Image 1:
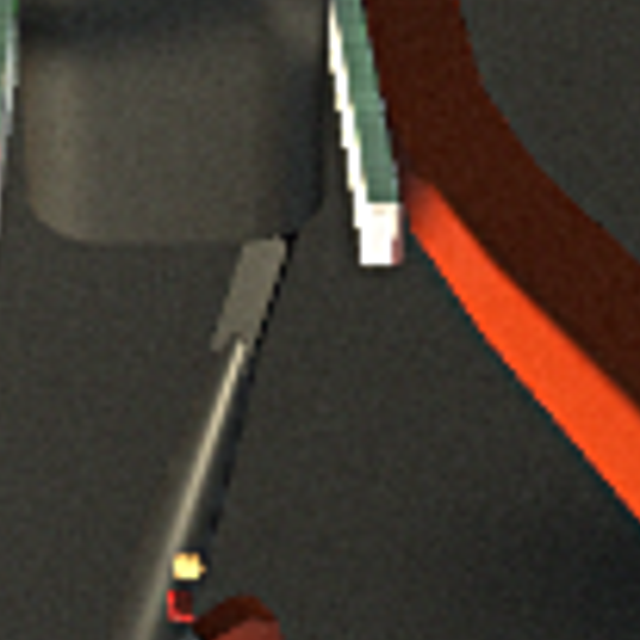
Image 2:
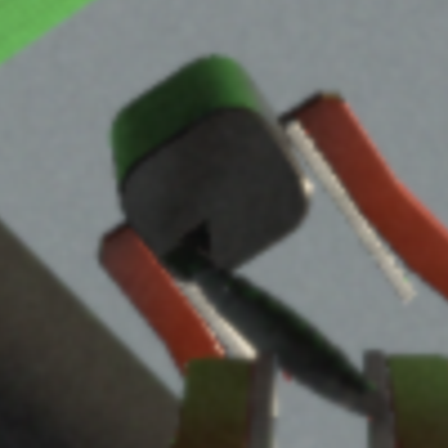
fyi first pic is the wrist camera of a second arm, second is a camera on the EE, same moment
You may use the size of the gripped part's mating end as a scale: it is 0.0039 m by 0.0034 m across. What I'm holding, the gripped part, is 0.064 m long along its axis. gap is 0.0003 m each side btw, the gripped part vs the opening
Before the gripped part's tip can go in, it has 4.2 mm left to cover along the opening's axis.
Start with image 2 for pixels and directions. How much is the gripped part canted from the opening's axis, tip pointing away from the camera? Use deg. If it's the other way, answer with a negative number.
+6
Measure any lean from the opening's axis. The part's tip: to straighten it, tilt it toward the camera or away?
Toward, by 6°.
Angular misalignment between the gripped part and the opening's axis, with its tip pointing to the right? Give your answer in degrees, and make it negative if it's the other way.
-13
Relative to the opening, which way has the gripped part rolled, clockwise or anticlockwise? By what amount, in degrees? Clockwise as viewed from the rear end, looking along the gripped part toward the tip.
Unclear from this view: probably between 39 deg clockwise and 2 deg clockwise. I'd look again from closer, or from another side.
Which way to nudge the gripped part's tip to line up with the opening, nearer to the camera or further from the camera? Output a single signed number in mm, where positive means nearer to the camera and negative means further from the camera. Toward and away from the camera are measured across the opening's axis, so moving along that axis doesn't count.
+0.1
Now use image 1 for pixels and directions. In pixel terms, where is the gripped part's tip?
[281, 227]
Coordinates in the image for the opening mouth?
[241, 191]
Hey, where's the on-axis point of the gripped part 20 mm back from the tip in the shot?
[216, 422]
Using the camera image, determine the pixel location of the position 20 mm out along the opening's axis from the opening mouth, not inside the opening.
[241, 399]
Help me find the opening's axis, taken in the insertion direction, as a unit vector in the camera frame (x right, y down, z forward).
[-0.04, -0.89, -0.46]
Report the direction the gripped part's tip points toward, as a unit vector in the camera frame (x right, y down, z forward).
[0.22, -0.86, -0.46]
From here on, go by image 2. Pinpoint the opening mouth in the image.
[197, 238]
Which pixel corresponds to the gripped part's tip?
[175, 256]
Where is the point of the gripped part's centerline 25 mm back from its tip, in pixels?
[237, 303]
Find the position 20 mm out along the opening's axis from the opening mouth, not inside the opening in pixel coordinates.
[213, 299]
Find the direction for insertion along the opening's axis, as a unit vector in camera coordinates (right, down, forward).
[-0.10, -0.37, 0.92]
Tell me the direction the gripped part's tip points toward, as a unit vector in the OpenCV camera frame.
[-0.30, -0.21, 0.93]
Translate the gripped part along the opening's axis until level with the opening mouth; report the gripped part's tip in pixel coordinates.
[172, 244]
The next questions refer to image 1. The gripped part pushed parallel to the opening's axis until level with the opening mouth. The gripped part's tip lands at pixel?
[281, 182]
